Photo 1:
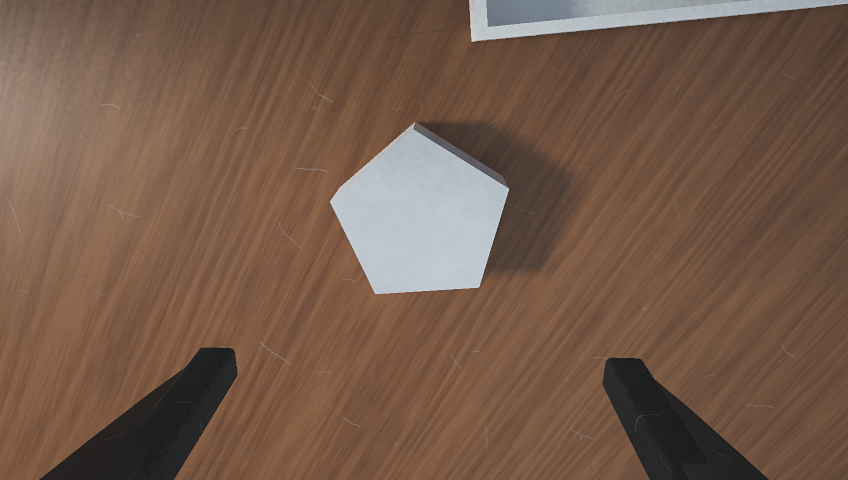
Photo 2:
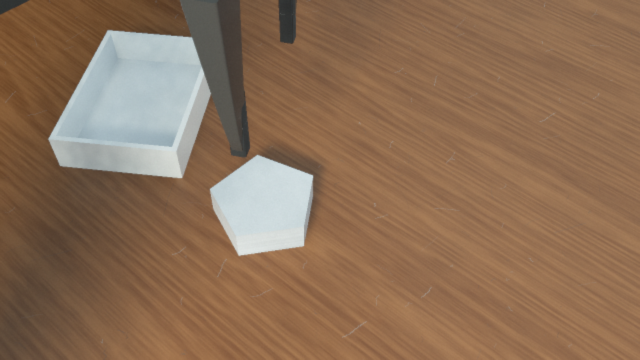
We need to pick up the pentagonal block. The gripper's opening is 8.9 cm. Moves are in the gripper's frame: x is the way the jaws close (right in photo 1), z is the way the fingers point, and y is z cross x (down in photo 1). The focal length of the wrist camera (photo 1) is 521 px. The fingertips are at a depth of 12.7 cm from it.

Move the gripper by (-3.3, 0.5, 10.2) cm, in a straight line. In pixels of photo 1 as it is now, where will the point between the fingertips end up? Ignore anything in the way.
(350, 239)

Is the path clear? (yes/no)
no

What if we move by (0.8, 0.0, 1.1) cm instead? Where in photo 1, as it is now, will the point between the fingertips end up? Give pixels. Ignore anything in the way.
(451, 344)

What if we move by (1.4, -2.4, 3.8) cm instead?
(471, 226)
